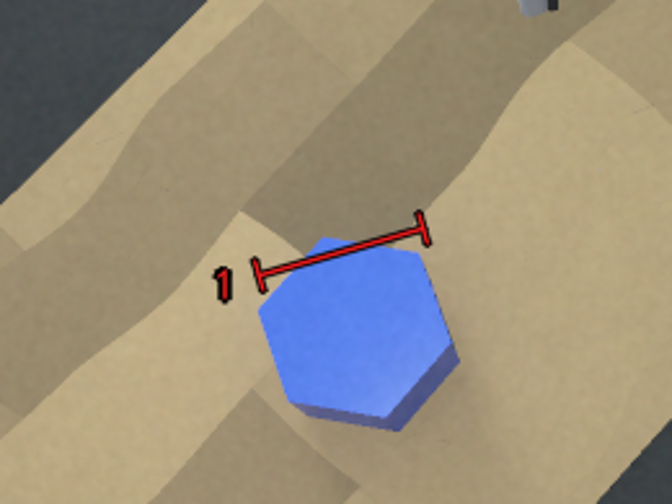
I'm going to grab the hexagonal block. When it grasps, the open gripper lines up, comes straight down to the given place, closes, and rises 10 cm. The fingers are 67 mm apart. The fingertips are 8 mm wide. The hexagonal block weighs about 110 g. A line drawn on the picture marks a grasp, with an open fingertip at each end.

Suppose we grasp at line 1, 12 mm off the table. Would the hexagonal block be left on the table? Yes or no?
Yes
